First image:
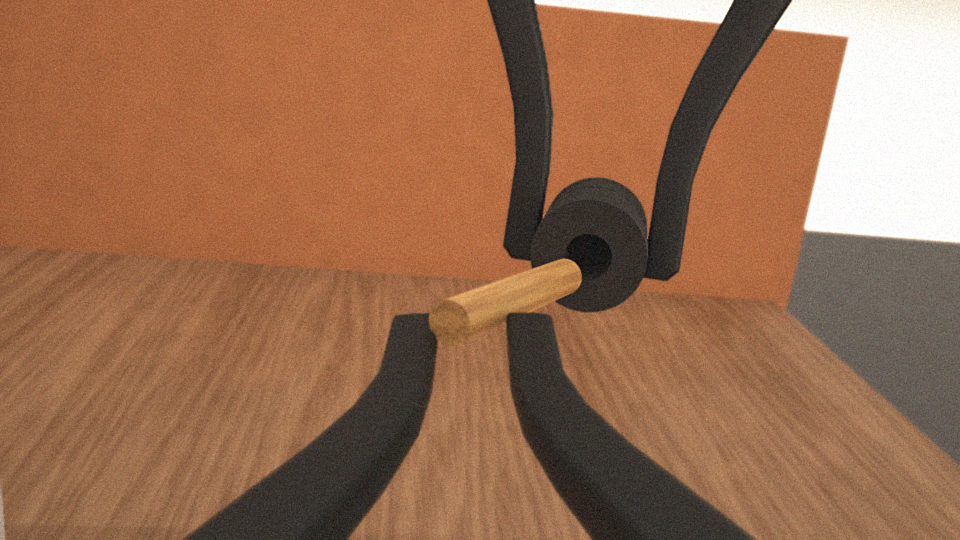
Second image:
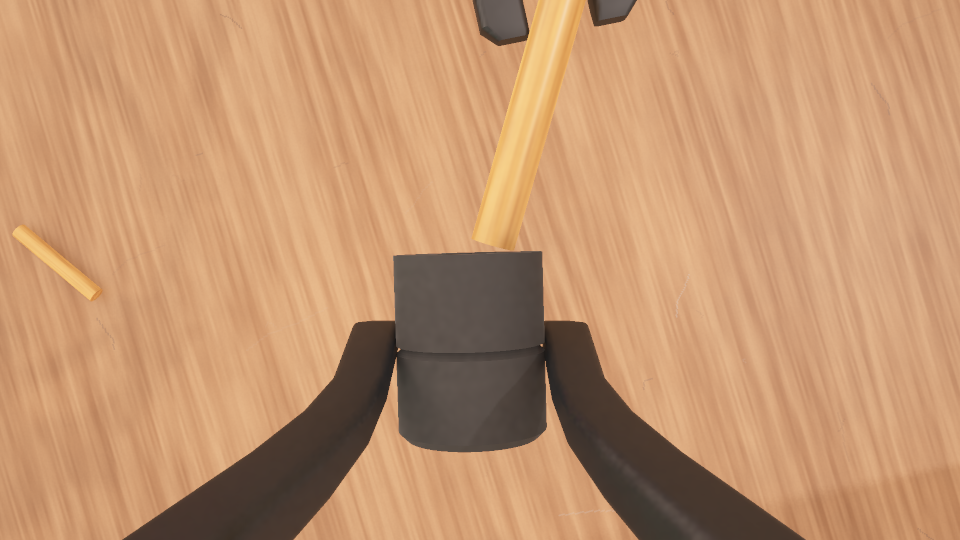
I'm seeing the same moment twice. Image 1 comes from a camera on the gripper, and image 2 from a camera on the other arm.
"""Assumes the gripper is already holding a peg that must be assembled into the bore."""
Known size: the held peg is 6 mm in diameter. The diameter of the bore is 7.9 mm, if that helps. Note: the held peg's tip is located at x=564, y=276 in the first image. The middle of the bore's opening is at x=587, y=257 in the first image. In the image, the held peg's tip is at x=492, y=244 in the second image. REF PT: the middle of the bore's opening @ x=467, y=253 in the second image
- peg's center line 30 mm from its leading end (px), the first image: x=481, y=309
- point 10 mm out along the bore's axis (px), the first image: x=583, y=273
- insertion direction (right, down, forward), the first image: [0.19, -0.26, 0.95]
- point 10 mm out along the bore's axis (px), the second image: x=465, y=176
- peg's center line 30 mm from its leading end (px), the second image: x=555, y=24
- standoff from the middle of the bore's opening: 1 mm
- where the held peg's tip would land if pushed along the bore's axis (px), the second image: x=492, y=252
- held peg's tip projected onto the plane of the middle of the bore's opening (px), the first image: x=565, y=274
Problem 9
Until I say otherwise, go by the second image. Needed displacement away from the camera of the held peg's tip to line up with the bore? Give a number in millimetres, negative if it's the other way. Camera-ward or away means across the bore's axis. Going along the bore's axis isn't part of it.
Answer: -4
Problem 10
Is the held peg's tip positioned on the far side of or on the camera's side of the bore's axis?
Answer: far side
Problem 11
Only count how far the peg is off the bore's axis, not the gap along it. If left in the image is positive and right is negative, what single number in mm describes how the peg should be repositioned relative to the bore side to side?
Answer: +3 mm
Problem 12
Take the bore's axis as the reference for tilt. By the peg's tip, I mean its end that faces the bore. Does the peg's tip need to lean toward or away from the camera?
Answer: It needs to lean toward the camera.
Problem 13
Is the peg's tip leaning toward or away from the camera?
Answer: It's leaning away from the camera.
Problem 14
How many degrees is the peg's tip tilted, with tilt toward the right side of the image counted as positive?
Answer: -17°
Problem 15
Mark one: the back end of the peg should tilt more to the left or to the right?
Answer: left
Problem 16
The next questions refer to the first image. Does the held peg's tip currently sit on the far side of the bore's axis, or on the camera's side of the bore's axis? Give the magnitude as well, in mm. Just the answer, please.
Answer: far side, 4 mm
